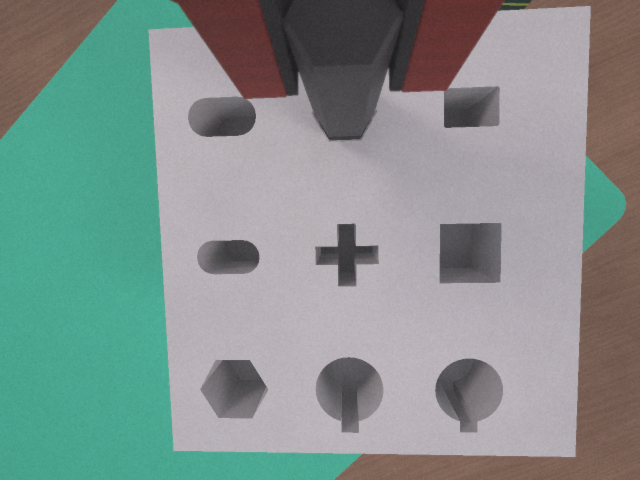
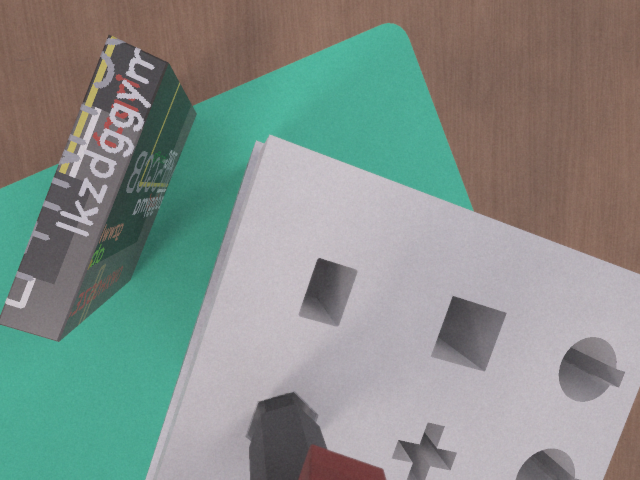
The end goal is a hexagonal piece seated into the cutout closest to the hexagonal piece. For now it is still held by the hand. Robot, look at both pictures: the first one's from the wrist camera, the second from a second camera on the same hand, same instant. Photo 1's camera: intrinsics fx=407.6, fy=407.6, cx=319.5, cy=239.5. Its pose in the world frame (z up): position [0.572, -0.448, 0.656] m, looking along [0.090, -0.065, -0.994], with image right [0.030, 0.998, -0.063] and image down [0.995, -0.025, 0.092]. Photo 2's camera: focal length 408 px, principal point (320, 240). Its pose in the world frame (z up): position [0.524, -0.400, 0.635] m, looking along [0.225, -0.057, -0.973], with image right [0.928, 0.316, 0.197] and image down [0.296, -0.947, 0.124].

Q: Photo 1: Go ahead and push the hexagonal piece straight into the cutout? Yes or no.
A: Yes. It's lined up and straight, so push it straight in.
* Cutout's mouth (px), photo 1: (344, 112)
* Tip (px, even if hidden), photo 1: (344, 108)
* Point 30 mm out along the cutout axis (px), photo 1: (343, 75)
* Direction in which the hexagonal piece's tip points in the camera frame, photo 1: [0.06, -0.09, 0.99]
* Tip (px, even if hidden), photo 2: (284, 435)
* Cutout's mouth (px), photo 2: (282, 425)
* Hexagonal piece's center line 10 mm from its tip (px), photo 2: (290, 466)
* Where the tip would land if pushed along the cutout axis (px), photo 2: (282, 425)
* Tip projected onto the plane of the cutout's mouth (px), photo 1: (344, 112)
